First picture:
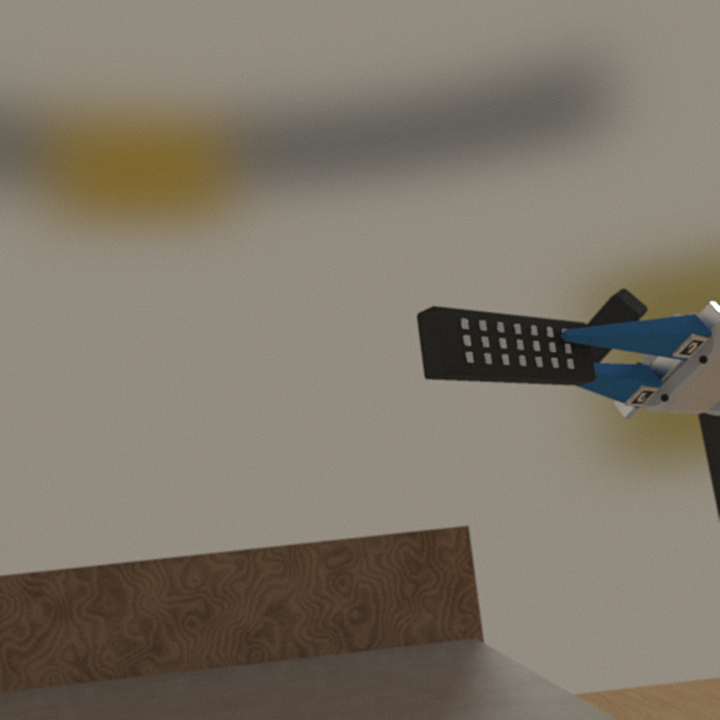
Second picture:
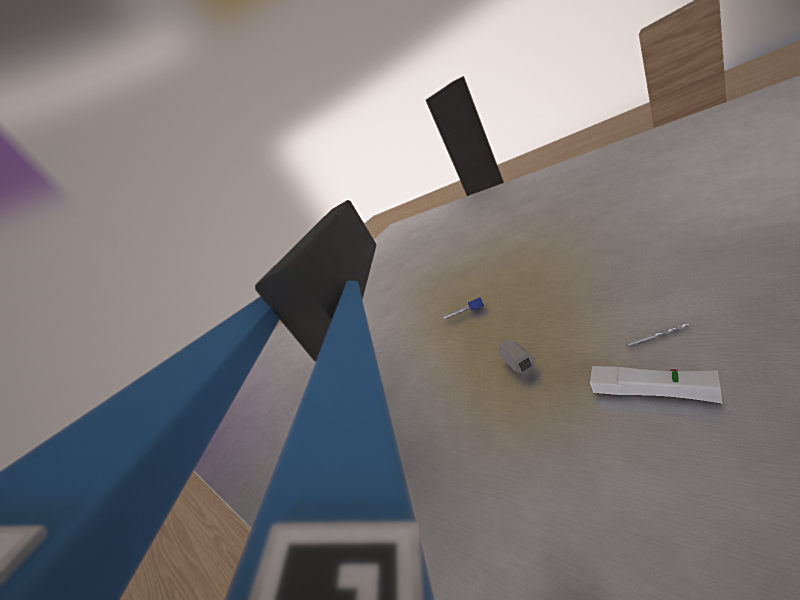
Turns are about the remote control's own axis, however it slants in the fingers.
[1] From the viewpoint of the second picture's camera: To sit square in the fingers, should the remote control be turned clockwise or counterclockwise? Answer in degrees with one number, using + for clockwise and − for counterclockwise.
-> +29.5
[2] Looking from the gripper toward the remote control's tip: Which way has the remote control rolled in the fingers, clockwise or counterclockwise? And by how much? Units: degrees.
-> 29.5 degrees counterclockwise
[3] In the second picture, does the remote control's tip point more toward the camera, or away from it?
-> Away
